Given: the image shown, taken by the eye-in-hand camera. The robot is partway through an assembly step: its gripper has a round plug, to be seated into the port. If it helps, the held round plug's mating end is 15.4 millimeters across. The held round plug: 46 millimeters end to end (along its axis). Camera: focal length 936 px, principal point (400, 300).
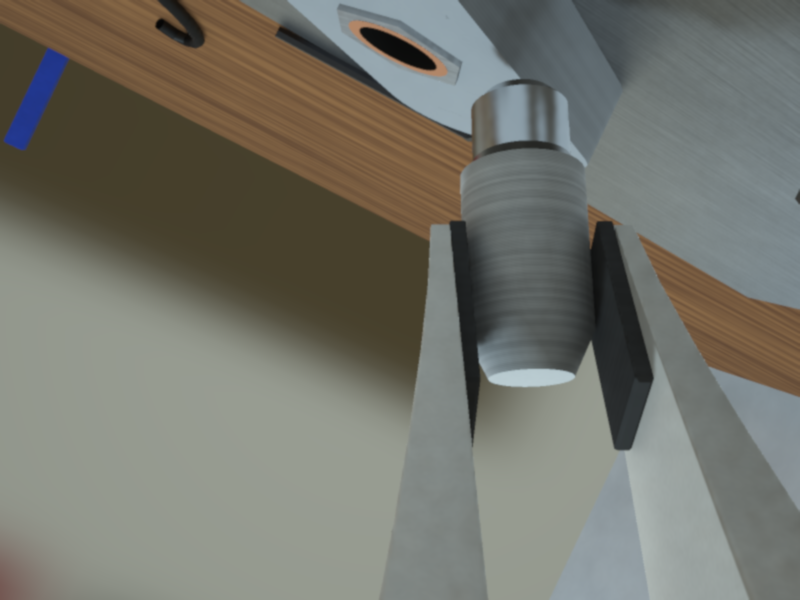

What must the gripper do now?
Swing the round plug's tail end 24° to the left and 19° further from the camera, pivoting on its tip. Shift the round plug 22.2 mm to the left and 23.0 mm further from the camera. Then push it straight in.
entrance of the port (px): (398, 49)
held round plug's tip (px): (518, 96)
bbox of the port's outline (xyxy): [359, 26, 436, 70]
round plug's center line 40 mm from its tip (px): (529, 336)
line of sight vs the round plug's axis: 61°
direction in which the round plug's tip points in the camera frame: [0.00, -0.96, 0.29]
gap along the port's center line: 3.8 mm
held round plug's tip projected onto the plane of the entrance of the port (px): (528, 74)
